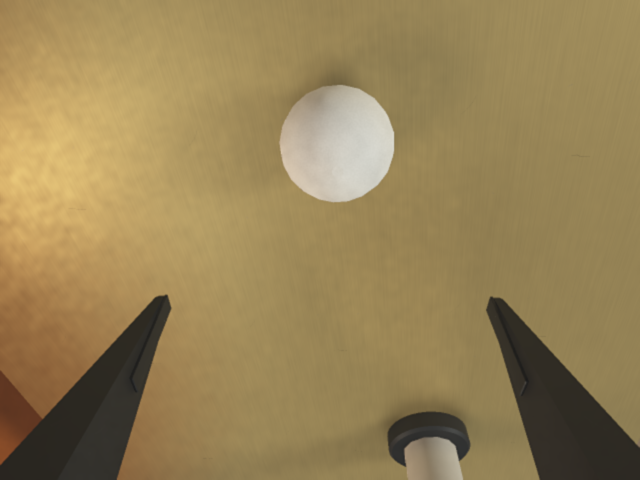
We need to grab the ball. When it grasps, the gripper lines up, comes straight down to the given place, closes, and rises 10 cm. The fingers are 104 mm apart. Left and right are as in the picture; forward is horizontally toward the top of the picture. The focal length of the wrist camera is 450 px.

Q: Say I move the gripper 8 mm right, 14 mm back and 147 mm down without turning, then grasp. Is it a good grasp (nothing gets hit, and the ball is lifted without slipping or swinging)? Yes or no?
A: Yes

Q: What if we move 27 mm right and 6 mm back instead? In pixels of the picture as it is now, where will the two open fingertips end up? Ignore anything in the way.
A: (254, 314) and (566, 316)

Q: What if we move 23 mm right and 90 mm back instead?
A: (261, 447) and (495, 450)

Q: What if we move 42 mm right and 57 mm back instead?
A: (300, 405) and (560, 407)

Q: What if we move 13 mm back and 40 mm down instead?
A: (203, 257) and (453, 258)
